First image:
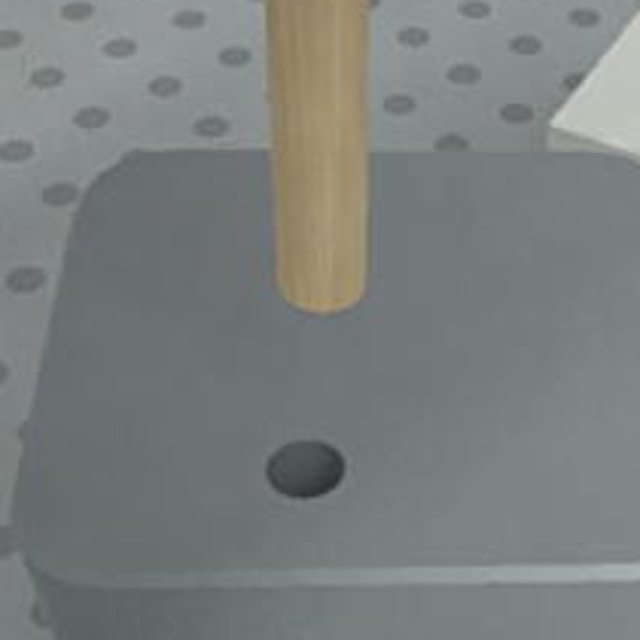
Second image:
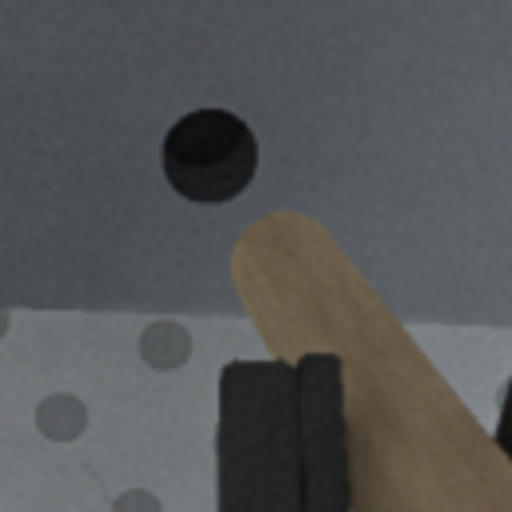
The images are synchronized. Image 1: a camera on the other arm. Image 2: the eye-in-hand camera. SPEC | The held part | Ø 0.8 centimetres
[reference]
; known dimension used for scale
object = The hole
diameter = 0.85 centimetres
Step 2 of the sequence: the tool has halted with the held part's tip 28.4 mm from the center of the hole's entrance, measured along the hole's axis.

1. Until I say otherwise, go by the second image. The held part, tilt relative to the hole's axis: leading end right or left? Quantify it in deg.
left, 4°
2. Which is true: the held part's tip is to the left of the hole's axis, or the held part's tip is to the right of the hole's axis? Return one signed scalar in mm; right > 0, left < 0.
4.1
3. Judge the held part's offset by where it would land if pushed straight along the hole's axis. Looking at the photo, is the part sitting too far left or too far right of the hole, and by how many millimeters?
Too far right, 4.1 mm
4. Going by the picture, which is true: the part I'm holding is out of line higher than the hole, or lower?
lower
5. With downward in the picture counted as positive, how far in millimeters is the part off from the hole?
+2.6 mm
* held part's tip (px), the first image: [322, 282]
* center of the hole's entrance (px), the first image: [305, 469]
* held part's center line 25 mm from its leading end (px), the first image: [317, 38]
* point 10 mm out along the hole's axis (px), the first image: [296, 403]
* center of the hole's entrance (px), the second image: [209, 156]
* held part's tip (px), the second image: [284, 264]
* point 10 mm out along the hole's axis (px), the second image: [216, 179]
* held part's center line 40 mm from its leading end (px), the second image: [400, 443]
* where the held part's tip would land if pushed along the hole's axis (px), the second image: [255, 186]
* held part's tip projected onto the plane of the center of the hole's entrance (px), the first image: [344, 485]
